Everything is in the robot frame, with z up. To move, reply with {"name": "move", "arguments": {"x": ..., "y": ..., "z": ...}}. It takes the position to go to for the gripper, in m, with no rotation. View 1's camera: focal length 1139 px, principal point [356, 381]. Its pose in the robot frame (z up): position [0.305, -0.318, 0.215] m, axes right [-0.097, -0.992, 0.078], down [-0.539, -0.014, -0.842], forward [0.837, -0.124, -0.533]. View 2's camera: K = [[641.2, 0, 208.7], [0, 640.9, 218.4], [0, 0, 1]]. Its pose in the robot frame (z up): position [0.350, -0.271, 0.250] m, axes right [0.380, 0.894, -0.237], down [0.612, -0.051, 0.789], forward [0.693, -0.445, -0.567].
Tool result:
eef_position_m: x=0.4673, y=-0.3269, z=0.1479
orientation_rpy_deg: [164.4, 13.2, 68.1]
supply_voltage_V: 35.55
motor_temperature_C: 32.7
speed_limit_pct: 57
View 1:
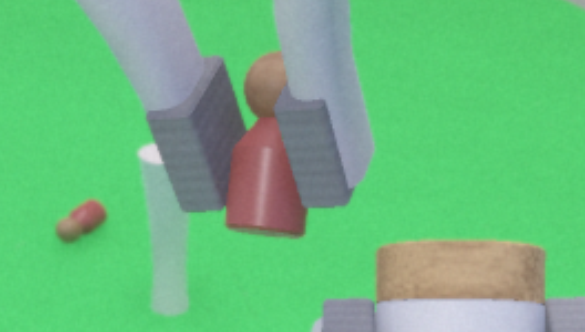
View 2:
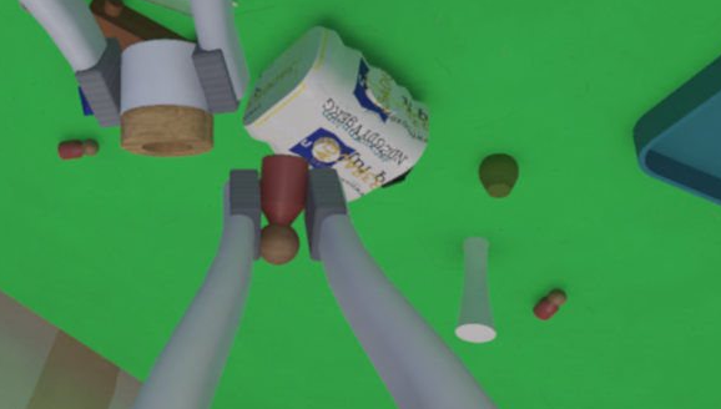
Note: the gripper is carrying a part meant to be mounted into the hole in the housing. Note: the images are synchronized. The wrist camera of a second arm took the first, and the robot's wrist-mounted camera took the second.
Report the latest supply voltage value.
35.55 V
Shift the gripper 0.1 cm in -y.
{"name": "move", "arguments": {"x": 0.4673, "y": -0.3279, "z": 0.1479}}
